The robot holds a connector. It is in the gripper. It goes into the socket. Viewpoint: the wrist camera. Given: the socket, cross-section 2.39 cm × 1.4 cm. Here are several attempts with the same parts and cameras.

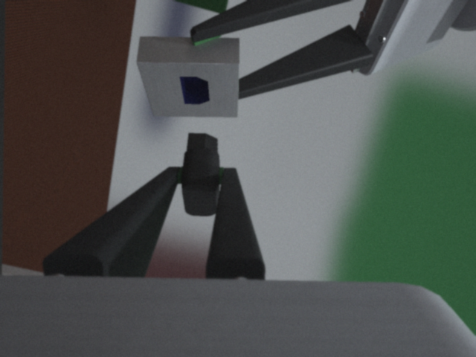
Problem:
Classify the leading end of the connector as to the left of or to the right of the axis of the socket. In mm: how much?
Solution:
5.9 mm right

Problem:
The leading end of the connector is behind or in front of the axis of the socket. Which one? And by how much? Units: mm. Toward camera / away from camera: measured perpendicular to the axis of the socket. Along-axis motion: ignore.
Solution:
3.5 mm behind

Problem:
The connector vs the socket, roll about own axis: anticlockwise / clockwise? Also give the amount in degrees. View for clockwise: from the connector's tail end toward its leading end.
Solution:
0.0 degrees

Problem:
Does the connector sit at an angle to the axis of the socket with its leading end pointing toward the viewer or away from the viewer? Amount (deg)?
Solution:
13.5 degrees away

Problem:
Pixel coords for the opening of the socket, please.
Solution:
(195, 91)

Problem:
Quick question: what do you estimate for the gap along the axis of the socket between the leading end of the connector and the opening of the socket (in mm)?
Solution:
32.0

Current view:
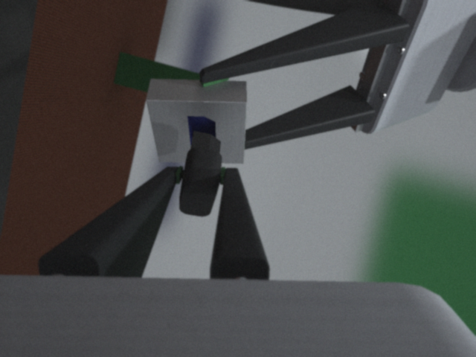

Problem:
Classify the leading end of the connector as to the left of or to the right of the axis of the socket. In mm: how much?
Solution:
1.6 mm right

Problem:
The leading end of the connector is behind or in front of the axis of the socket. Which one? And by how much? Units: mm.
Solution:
2.9 mm in front

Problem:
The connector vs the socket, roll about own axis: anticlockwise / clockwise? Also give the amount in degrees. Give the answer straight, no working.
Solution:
12.0 degrees clockwise

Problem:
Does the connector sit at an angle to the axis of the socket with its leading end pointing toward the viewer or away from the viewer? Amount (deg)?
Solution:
0.2 degrees away

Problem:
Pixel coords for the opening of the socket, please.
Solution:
(202, 133)

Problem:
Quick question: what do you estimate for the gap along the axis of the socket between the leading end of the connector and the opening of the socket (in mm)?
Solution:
13.9

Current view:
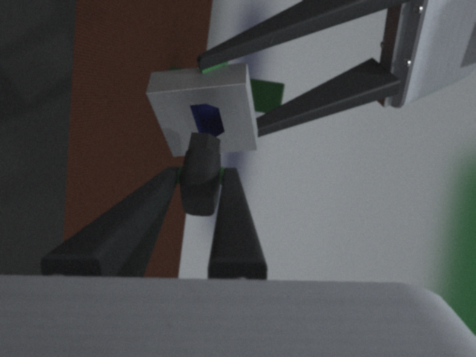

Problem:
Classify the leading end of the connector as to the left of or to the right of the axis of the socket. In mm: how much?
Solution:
0.9 mm right

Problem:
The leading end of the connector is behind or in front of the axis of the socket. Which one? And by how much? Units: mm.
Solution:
4.5 mm behind

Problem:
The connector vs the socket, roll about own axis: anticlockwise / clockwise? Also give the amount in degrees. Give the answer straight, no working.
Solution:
9.8 degrees clockwise

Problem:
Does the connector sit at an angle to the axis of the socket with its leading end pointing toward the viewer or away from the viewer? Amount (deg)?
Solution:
0.3 degrees away

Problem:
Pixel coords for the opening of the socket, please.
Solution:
(208, 121)

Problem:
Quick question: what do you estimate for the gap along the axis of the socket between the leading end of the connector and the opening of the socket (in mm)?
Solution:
15.3

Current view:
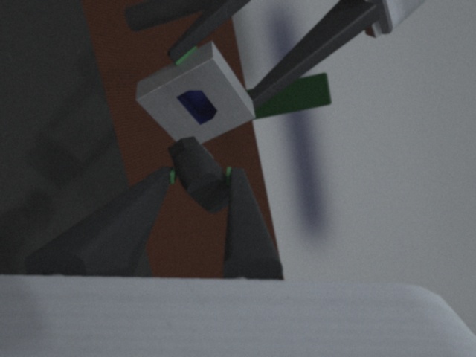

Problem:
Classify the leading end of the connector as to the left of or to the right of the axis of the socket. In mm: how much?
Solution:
4.5 mm left

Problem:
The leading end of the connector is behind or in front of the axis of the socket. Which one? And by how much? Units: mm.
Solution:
3.1 mm behind

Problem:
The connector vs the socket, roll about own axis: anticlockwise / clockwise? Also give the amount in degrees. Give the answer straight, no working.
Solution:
0.1 degrees anticlockwise

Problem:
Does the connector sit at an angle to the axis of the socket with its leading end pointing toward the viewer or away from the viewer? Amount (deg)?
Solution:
8.9 degrees away

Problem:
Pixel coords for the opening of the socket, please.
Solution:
(199, 106)

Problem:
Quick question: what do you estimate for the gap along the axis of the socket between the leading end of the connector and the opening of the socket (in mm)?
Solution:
33.3

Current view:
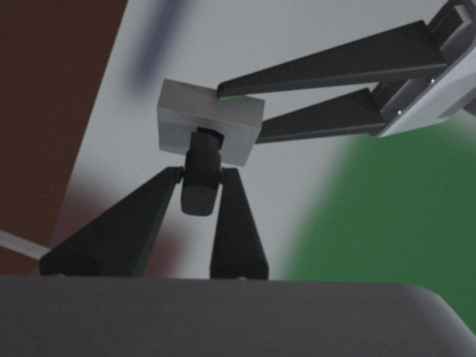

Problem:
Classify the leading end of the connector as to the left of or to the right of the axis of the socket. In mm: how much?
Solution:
2.1 mm left

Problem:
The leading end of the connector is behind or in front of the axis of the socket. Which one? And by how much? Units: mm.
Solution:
1.2 mm in front

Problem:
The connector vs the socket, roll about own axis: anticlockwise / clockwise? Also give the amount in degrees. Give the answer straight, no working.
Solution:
0.3 degrees clockwise

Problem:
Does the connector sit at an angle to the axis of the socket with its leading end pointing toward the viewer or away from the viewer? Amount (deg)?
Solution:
16.2 degrees away

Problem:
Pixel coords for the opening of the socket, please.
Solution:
(209, 140)

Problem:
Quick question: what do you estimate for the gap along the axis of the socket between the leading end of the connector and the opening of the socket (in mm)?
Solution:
6.2

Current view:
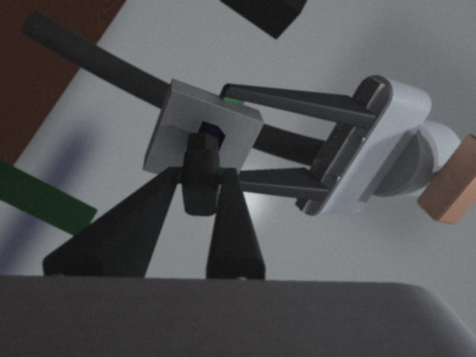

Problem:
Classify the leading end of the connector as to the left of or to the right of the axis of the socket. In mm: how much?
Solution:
1.7 mm left

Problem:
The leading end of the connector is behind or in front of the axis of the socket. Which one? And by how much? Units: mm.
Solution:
0.6 mm in front

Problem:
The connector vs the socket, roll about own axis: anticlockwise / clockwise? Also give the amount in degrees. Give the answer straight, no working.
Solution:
22.9 degrees anticlockwise

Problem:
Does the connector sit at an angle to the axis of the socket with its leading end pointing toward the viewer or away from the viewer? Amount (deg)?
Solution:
19.7 degrees toward

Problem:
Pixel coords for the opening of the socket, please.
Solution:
(207, 145)

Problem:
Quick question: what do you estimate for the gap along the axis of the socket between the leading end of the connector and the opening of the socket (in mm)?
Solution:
5.0

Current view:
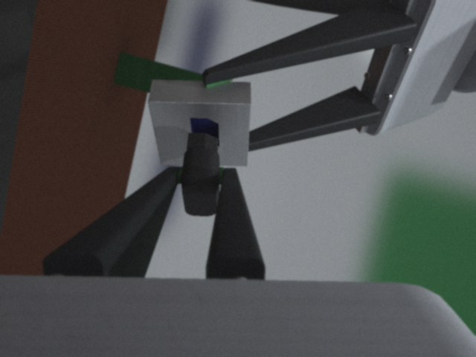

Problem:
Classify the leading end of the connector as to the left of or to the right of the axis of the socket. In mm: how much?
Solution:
0.0 mm

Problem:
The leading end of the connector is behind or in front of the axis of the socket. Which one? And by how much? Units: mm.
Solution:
0.0 mm

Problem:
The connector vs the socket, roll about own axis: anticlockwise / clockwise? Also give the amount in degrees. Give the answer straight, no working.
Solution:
0.0 degrees

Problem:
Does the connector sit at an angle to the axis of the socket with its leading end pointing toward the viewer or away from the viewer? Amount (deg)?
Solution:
0.0 degrees

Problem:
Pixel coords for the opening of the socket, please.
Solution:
(205, 135)

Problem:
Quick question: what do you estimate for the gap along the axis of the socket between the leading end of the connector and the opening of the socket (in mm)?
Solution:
9.7

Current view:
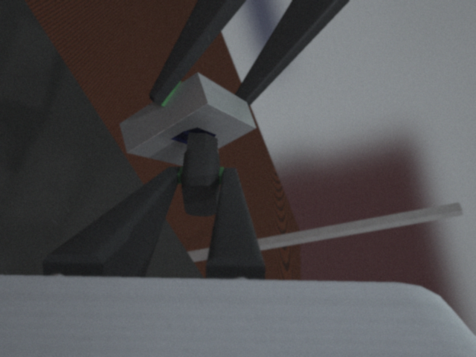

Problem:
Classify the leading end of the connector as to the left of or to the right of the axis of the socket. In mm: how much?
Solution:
2.0 mm right

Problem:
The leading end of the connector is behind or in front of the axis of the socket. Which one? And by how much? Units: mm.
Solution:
3.1 mm behind

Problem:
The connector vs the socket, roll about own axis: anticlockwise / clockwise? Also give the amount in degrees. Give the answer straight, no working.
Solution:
34.4 degrees clockwise

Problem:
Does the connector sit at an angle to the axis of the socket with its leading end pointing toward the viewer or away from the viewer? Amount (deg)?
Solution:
21.2 degrees away

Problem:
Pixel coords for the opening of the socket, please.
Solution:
(196, 137)

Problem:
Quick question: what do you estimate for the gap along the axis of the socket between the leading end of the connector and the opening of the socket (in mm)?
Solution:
6.0
